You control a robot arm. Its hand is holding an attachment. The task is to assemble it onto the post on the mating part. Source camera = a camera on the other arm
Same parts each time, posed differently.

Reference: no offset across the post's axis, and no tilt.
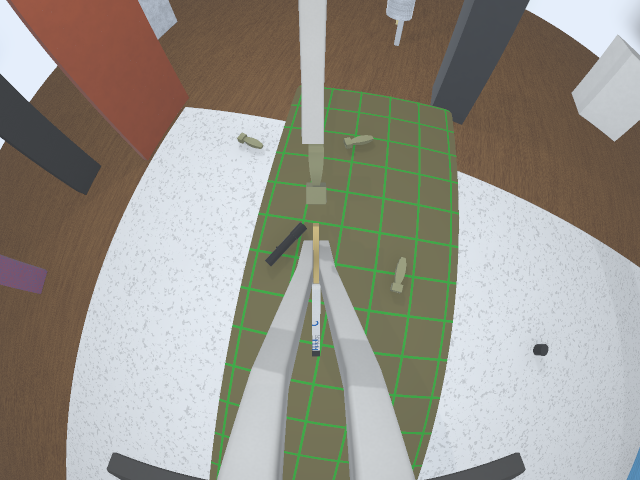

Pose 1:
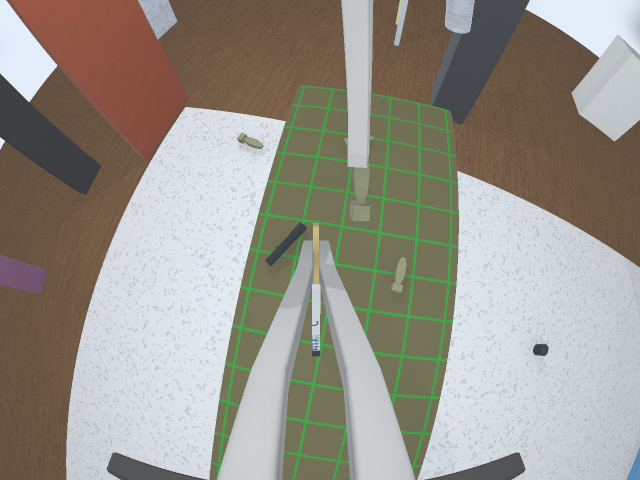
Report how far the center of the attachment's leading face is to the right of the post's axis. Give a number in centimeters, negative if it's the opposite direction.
+2.19
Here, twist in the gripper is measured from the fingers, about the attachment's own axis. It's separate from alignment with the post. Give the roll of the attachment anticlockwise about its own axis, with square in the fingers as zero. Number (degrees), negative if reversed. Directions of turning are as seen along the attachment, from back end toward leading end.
+11.1
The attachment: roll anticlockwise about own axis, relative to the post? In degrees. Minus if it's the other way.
-1.9
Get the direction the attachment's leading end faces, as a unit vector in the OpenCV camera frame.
[0.00, 0.92, 0.38]

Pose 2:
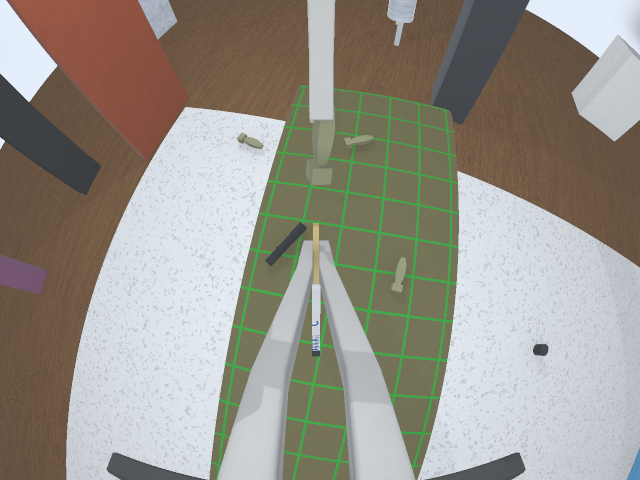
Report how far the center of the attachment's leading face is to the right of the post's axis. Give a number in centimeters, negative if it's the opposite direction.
+0.09
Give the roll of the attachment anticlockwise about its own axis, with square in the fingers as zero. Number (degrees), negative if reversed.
+16.2
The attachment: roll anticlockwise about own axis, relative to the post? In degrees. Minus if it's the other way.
+15.3
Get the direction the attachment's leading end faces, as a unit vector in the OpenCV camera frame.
[-0.09, 0.77, 0.63]

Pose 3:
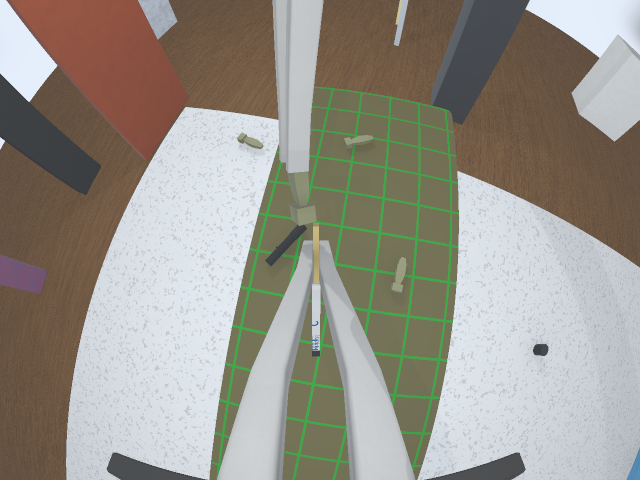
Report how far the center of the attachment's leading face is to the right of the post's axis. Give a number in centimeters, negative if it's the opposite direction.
-0.59
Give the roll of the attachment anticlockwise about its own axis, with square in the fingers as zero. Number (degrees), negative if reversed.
+6.6
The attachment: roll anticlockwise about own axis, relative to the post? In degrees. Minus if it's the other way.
+22.7
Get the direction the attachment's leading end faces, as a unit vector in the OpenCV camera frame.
[0.12, 0.91, 0.39]

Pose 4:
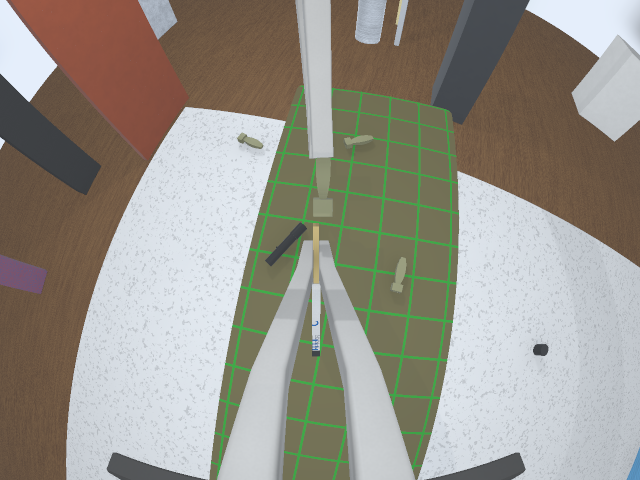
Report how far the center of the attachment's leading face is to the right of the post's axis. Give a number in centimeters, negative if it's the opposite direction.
+0.32
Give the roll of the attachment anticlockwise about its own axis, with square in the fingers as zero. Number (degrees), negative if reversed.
-7.7
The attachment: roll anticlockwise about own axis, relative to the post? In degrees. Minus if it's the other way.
-1.6
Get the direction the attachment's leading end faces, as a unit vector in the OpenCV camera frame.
[-0.01, 0.97, 0.24]

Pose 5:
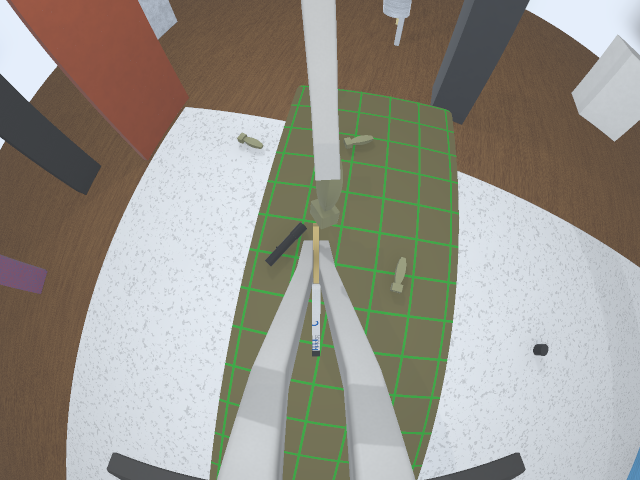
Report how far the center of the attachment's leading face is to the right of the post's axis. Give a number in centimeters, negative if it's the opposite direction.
+0.36
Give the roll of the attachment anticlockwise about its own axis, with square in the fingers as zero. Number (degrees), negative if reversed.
+30.6
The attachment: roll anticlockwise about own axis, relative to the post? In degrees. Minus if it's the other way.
+29.1
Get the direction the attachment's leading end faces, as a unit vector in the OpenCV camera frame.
[-0.08, 0.56, 0.83]

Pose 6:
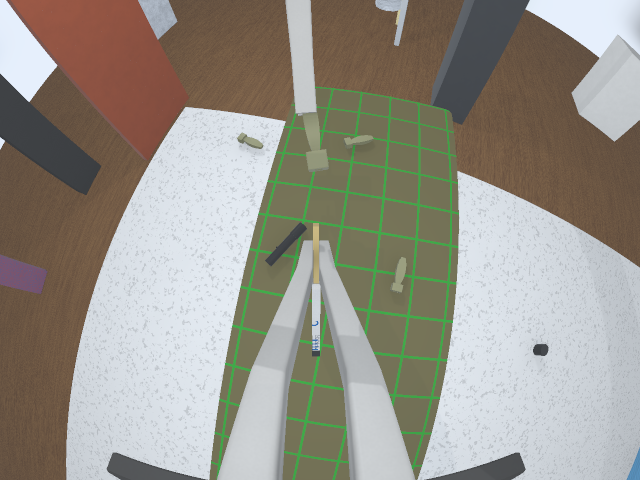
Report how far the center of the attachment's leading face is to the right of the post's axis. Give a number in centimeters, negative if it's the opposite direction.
+0.12
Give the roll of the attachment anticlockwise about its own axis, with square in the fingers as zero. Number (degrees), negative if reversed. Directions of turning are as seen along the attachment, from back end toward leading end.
+1.1
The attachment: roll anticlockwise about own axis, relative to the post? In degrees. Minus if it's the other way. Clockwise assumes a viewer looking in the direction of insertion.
0.0
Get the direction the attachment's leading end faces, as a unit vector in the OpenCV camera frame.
[0.15, 0.97, 0.17]

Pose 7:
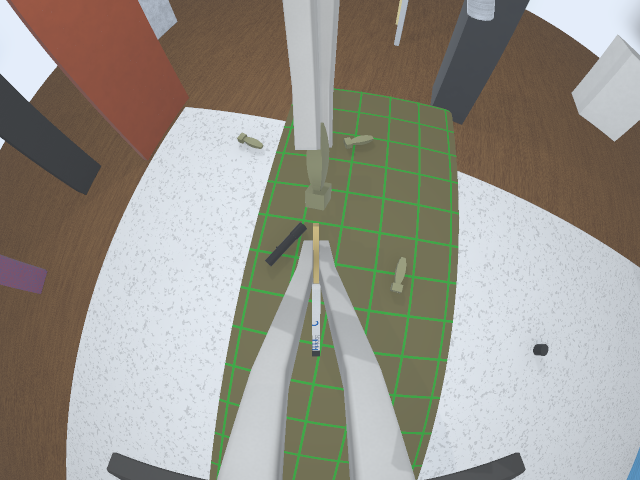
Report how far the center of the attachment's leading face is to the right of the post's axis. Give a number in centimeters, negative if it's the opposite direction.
+0.11
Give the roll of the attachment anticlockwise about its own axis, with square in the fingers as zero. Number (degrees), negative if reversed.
+1.0
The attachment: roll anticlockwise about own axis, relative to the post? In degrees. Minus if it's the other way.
-19.8
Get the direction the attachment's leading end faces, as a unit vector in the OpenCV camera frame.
[0.01, 0.73, 0.68]
